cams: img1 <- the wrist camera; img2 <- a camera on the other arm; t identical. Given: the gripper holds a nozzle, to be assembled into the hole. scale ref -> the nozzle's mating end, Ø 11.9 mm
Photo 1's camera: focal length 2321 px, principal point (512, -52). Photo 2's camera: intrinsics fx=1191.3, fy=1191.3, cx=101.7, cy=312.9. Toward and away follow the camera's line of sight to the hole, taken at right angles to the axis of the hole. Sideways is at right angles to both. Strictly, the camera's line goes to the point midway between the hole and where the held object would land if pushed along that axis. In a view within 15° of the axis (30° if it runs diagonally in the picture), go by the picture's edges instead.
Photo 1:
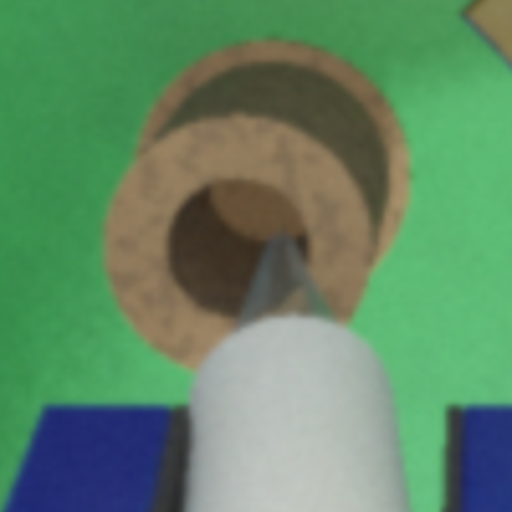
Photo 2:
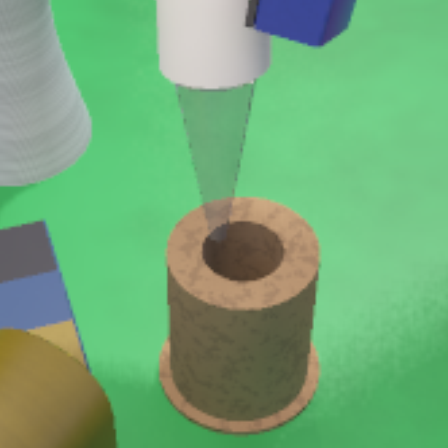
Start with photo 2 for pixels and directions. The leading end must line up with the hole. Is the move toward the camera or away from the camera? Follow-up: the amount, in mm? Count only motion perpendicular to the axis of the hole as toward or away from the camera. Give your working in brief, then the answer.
Photo 2: leading end at (218, 237), hole at (242, 250)
Photo 1: leading end at (281, 246), hole at (238, 248)
Let g be the gap along the axis, d the offset away from photo 2's camera, and s the offset to the right in photo 2
s ≈ -3.8 mm
In photo 2 it looks 2.0 mm out along the axis: 0.68 g + 0.74 d + 0.01 s = 2.0
In photo 1 it looks 3.2 mm across the axis (right is positive): 0.78 d - 0.63 s = 3.2
Solving: g = 1.9 mm, d = 1.0 mm
So: 1.0 mm toward
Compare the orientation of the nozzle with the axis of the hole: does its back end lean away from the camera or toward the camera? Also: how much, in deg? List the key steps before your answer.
Leading end at (218, 237)
30 mm back along its center line: (214, 55)
If it were straight, that would be at (220, 82)
The difference has a component of 31.2 px away from the camera
At about 4.75 px/mm, that's 31.2 / 4.75 = 6.6 mm
Its back end leans asin(6.6 / 30) = 13° that way, so its leading end points toward the camera
So: 13° away
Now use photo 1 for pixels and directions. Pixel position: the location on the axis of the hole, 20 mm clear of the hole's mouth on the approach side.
(208, 310)
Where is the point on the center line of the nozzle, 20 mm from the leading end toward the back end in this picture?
(287, 353)
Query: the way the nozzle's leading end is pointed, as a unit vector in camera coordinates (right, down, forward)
[-0.12, -0.30, 0.95]
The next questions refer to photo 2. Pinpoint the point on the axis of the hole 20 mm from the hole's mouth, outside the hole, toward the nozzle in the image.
(246, 154)
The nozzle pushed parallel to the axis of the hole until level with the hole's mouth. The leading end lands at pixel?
(217, 245)
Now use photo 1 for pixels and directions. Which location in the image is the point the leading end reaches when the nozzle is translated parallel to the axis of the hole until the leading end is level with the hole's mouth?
(283, 241)
